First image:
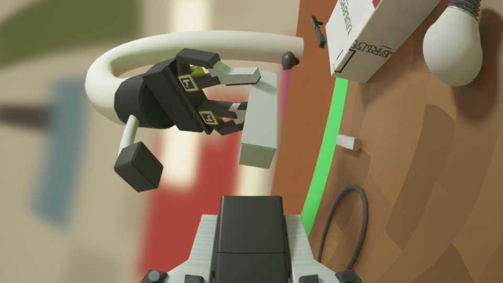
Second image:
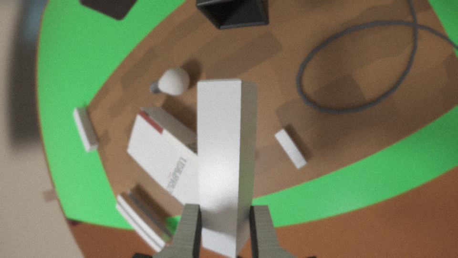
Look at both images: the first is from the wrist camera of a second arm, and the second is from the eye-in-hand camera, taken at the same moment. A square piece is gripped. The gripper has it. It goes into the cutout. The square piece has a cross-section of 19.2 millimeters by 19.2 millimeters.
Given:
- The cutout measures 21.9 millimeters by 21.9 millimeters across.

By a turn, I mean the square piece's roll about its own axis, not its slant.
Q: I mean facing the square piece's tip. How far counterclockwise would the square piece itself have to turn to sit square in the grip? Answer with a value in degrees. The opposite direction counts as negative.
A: +27
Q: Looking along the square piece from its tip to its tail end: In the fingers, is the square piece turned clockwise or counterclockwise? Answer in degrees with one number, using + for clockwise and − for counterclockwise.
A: +27
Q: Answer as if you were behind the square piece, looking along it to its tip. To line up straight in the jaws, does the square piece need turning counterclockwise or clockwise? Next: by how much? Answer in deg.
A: Clockwise, 27°
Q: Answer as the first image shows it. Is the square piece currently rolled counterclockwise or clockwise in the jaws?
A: Clockwise
